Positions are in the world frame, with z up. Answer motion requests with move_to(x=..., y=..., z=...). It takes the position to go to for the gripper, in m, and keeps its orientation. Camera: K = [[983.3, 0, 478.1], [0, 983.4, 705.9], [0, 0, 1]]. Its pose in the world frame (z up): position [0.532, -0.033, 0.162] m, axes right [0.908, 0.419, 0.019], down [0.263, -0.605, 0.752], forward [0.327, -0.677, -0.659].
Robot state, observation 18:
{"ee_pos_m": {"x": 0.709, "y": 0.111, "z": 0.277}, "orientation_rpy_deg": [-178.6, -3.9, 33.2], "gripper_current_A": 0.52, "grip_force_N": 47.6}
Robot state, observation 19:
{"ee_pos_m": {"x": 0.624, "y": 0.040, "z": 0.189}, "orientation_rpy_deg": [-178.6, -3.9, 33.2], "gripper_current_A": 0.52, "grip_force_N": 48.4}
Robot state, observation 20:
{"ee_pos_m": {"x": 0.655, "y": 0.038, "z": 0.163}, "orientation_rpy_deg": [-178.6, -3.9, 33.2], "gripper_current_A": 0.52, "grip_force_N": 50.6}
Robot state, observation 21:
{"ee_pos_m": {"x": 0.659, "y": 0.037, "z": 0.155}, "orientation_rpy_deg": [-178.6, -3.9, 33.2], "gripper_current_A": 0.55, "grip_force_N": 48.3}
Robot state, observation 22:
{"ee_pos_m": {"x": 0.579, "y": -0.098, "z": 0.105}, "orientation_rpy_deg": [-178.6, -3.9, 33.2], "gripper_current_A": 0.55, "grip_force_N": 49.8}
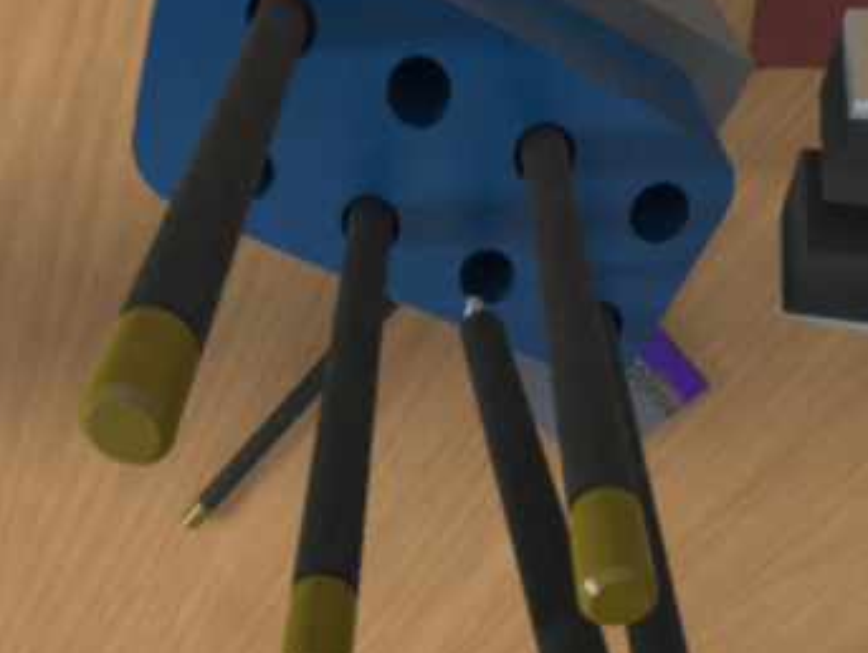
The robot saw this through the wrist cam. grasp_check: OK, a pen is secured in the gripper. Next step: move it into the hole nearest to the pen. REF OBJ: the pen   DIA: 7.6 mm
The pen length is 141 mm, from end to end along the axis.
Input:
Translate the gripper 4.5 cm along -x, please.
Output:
move_to(x=0.534, y=-0.098, z=0.105)
